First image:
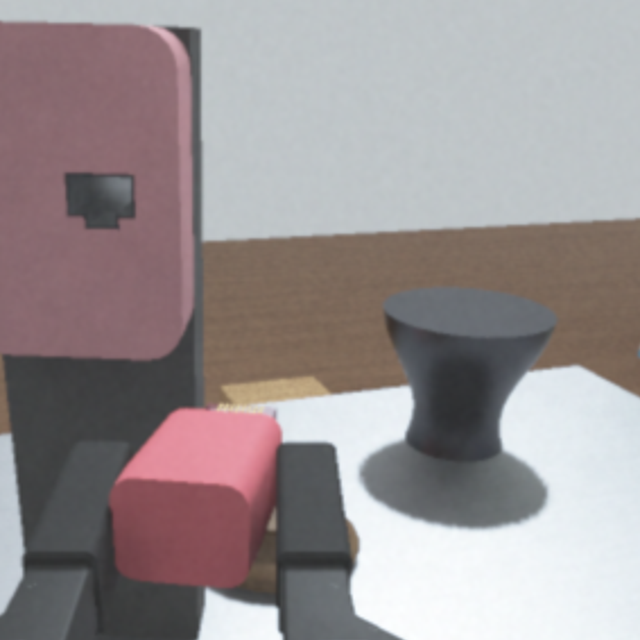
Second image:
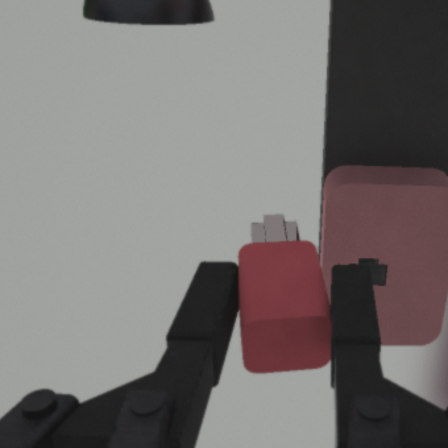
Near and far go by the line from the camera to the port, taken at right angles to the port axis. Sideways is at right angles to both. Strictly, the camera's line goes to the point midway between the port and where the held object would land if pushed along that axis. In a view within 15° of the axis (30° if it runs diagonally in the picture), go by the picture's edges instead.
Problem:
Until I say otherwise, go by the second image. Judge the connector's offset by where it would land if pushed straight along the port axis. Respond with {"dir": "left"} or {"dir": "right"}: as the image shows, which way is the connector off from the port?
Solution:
{"dir": "left"}
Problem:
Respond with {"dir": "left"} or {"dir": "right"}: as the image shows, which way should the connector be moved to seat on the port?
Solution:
{"dir": "right"}
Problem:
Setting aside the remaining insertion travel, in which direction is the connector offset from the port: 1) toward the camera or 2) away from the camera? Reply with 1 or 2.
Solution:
1
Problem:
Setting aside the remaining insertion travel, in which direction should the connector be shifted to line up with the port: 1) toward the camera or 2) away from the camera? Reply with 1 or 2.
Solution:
2
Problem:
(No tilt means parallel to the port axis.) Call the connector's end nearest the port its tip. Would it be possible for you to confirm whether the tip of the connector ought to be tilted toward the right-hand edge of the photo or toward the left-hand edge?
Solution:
It ought to be tilted toward the right-hand edge.
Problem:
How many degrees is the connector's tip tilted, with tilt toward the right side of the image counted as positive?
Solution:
-6°
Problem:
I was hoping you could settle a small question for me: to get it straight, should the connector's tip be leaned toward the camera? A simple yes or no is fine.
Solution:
No
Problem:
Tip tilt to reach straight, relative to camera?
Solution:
6° away from the camera.
